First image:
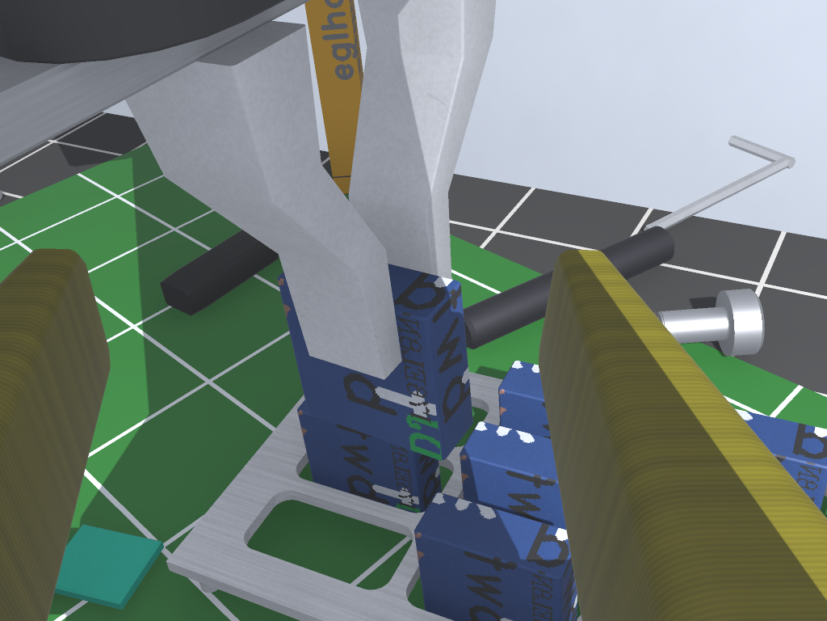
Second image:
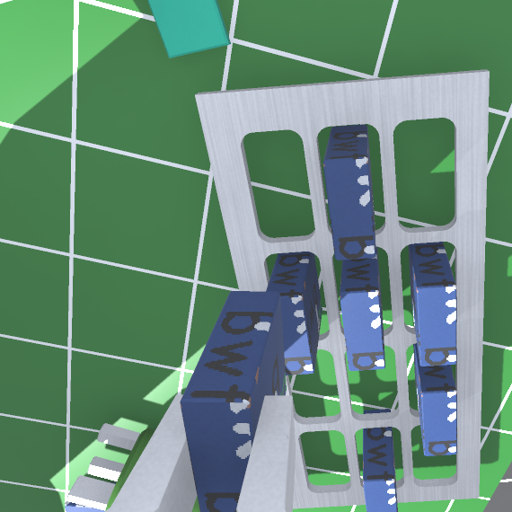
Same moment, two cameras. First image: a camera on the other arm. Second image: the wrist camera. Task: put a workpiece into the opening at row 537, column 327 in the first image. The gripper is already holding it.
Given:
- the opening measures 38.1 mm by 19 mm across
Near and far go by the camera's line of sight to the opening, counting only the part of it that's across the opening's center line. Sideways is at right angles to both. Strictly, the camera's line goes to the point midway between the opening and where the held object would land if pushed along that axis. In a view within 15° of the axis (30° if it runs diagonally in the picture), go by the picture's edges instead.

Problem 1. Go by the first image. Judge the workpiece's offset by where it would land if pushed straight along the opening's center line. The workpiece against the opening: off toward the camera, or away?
toward the camera
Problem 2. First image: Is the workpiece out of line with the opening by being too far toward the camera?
Yes
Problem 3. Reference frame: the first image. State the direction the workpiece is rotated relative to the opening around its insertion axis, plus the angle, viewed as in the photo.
clockwise, 6°
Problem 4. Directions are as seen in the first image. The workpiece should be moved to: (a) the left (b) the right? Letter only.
a
